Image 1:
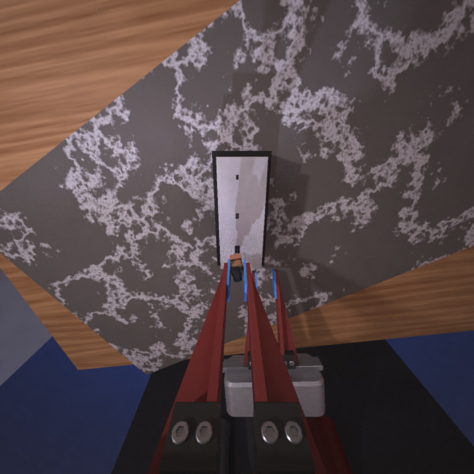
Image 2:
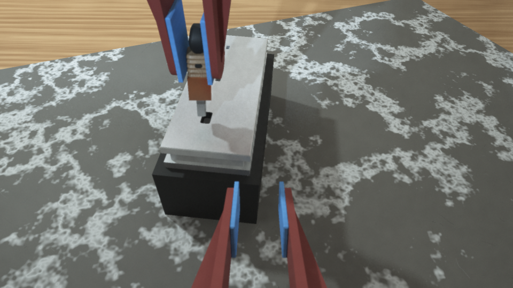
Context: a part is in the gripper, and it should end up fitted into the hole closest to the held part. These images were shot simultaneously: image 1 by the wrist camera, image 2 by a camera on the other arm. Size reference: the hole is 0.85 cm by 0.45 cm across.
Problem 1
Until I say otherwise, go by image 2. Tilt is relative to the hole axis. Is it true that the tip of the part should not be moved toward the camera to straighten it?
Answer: Yes

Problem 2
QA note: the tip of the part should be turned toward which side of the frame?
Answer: Right

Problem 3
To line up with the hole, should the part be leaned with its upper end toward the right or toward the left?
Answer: Its upper end should be leaned toward the left.

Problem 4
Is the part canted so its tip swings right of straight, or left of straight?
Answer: Left

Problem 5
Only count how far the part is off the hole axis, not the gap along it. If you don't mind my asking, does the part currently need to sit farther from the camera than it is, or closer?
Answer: farther

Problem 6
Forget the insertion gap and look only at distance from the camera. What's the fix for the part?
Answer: Move it away from the camera.

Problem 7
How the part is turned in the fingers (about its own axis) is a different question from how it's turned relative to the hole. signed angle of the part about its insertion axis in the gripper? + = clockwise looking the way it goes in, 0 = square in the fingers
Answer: -11°

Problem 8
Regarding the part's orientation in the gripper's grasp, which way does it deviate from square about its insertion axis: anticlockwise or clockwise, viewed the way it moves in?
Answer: Anticlockwise

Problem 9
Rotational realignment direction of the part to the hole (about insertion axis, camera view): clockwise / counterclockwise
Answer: clockwise

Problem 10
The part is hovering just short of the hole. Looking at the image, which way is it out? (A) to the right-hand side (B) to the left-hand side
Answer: B

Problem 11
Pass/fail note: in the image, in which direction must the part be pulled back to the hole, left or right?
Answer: Right

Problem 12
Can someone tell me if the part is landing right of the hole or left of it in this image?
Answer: It's landing left of it.
